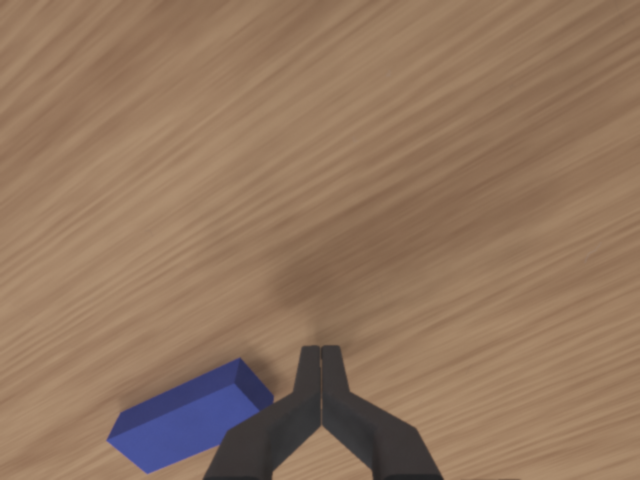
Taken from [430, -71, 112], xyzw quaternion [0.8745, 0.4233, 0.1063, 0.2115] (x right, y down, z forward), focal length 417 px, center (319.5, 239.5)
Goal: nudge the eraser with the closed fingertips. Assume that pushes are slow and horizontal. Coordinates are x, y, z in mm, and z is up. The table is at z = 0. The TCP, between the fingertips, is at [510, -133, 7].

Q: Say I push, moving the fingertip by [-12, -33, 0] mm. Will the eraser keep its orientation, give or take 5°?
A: No.
